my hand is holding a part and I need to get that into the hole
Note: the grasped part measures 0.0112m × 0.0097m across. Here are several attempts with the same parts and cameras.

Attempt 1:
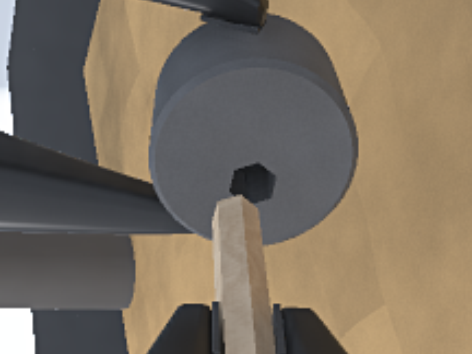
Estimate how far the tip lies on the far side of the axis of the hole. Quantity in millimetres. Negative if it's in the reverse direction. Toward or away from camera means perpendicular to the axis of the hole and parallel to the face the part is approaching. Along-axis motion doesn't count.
-2
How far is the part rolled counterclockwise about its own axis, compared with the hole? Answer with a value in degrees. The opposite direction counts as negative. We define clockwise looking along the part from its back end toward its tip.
-2
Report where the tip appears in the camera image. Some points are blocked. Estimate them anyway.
[234, 214]

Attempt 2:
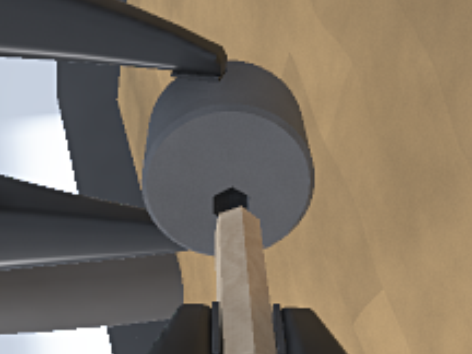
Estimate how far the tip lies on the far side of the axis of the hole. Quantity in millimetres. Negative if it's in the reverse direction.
-24
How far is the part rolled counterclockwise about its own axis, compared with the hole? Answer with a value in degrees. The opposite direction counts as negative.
-7
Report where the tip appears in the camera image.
[236, 226]

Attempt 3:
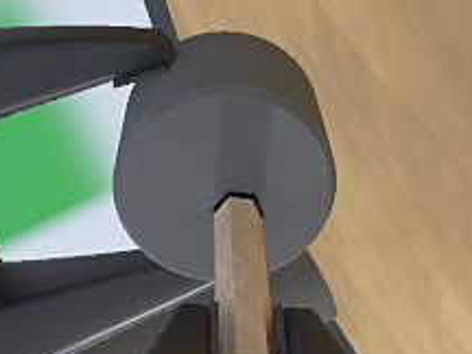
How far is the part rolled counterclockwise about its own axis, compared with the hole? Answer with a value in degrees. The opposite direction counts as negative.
0
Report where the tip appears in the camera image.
[237, 215]

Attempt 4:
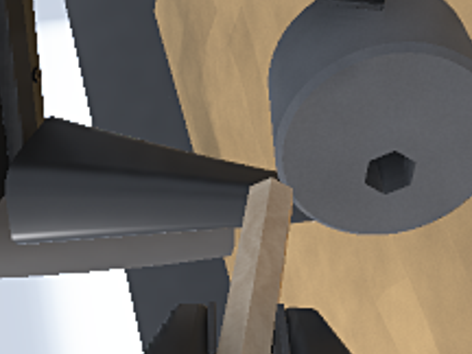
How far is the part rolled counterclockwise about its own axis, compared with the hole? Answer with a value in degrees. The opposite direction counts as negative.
4
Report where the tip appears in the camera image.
[271, 196]

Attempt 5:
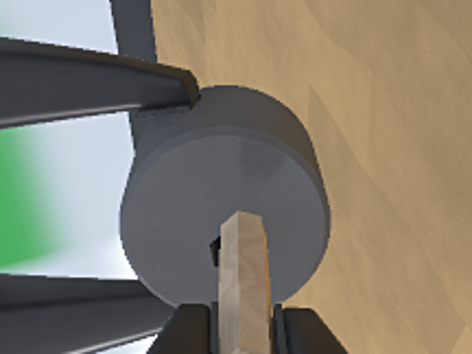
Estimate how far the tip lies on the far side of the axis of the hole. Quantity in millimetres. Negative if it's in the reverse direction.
-8
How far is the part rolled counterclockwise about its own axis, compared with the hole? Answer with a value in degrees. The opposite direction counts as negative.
4
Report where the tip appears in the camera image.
[243, 230]

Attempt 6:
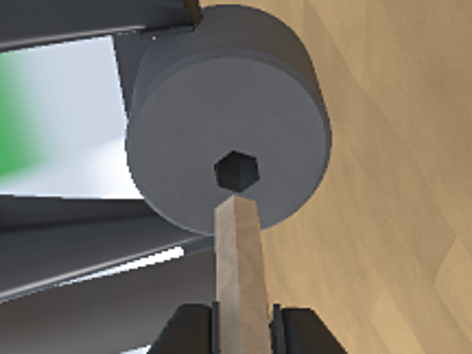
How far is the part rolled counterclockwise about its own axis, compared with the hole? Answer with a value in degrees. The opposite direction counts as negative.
0
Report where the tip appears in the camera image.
[237, 214]

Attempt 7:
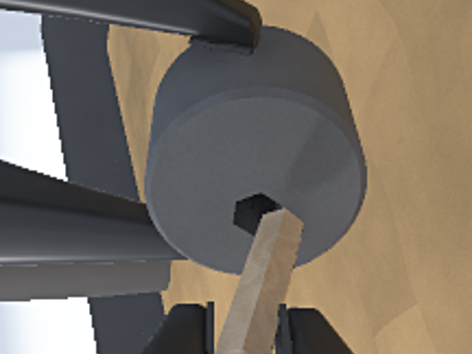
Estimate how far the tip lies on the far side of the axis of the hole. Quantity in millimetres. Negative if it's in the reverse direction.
1
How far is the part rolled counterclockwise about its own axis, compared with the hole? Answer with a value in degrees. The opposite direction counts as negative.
-1
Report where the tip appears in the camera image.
[281, 228]

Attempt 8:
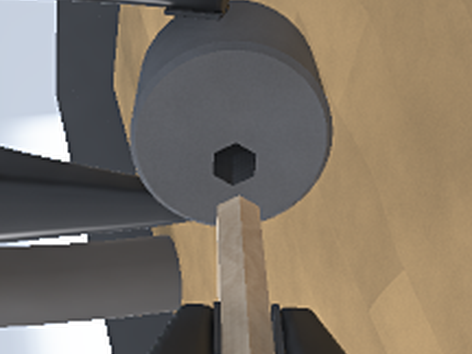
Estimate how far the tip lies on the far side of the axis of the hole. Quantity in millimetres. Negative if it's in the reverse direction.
0
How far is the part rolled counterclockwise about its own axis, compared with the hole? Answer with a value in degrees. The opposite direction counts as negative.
0
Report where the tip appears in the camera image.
[237, 215]
